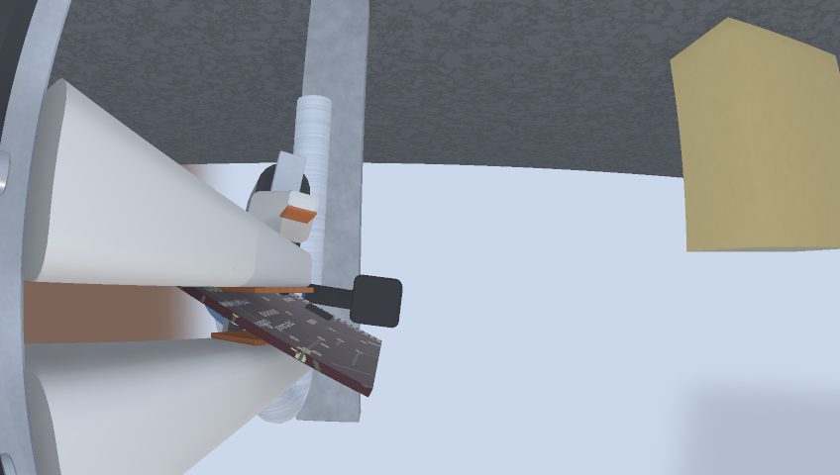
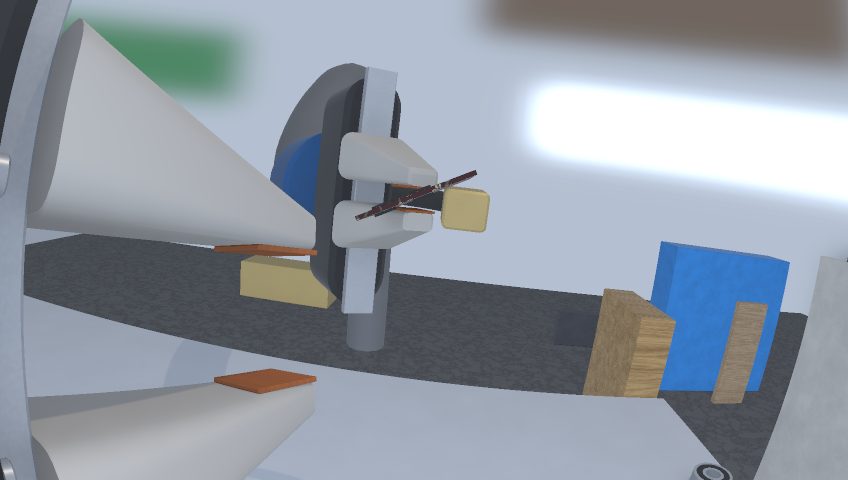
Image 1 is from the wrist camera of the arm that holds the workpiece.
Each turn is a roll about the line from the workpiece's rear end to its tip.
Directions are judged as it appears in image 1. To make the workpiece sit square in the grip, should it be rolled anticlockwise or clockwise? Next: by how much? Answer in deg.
anticlockwise, 27°
